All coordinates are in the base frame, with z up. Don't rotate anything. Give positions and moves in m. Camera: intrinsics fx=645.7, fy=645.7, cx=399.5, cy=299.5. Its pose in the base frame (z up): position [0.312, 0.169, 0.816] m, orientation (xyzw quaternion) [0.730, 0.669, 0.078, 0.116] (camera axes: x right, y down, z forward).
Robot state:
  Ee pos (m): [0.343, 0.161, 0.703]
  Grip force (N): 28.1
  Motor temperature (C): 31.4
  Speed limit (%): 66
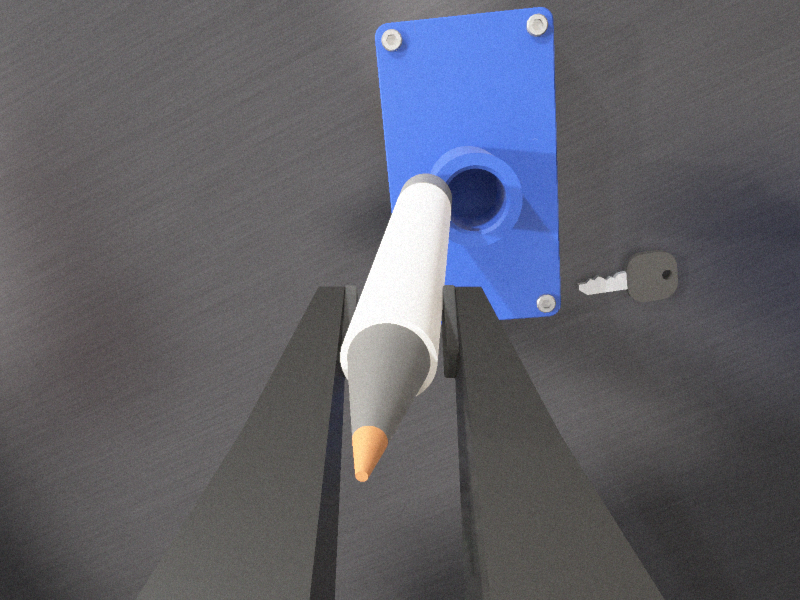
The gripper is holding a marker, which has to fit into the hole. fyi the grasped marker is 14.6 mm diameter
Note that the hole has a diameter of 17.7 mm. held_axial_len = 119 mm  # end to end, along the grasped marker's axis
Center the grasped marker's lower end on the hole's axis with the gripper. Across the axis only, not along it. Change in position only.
[0.002, 0.014, 0.000]
